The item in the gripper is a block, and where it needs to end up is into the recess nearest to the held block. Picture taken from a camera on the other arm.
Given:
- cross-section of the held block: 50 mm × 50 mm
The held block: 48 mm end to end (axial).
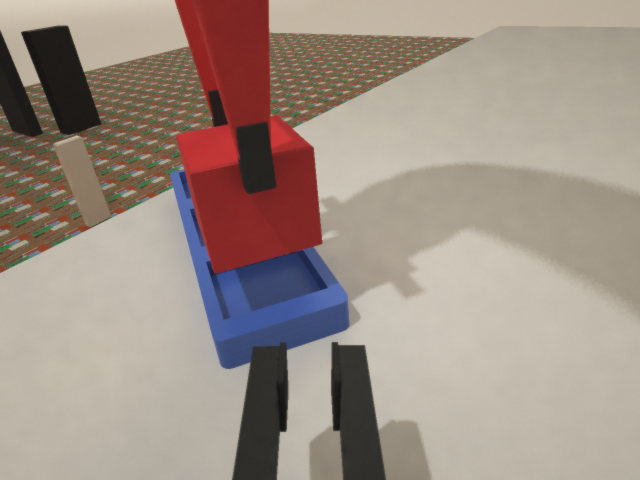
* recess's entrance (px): [263, 274]
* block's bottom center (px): [256, 233]
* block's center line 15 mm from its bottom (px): [251, 206]
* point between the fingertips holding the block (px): [243, 161]
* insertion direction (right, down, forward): [0.08, 0.84, 0.53]
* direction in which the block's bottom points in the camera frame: [0.08, 0.84, 0.53]
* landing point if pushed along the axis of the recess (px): [264, 275]

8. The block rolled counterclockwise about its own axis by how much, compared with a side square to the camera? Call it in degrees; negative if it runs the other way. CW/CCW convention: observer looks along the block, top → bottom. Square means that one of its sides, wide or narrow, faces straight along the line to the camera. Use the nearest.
9
